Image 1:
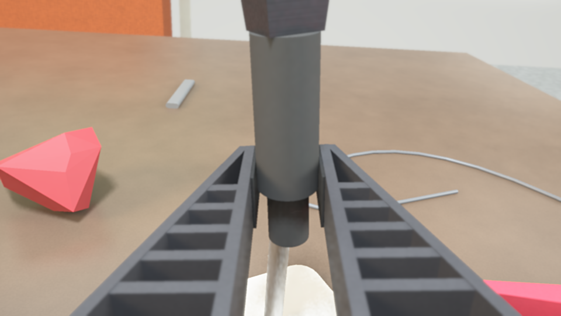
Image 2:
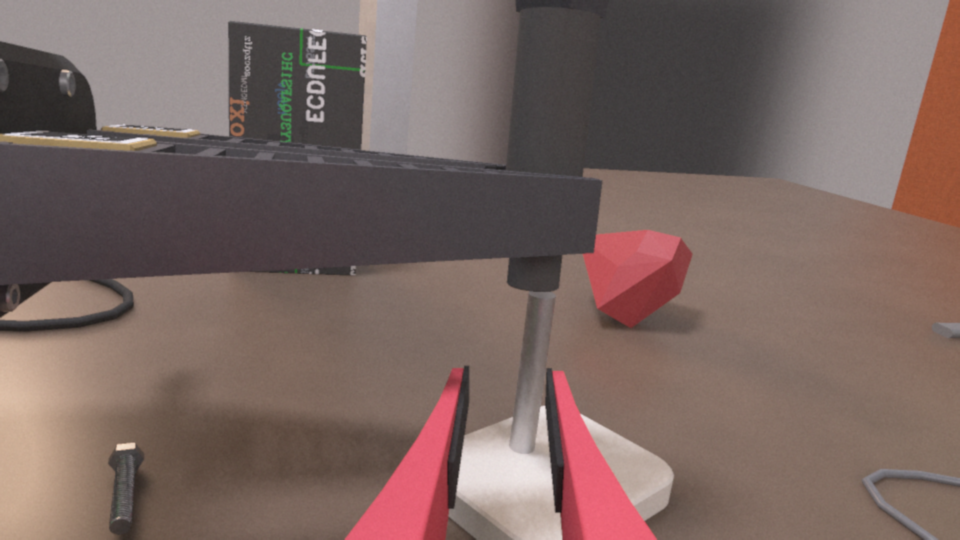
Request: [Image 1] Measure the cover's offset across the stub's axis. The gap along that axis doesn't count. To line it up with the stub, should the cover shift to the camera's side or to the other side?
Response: the other side

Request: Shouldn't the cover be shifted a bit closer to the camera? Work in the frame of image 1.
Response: No

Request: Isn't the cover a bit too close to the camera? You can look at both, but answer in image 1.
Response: Yes

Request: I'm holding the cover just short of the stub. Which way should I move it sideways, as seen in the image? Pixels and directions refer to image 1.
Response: Left.

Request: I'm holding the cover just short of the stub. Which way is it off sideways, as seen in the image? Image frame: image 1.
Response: Right.

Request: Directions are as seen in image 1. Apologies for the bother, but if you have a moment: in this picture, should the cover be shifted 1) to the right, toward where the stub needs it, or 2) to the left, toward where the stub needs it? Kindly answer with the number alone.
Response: 2

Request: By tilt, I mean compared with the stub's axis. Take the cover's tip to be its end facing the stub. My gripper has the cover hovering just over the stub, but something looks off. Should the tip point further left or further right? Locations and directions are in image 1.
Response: Further left.

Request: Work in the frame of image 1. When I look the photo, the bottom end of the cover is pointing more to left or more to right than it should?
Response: right

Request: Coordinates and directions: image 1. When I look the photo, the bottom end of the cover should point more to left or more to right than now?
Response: left
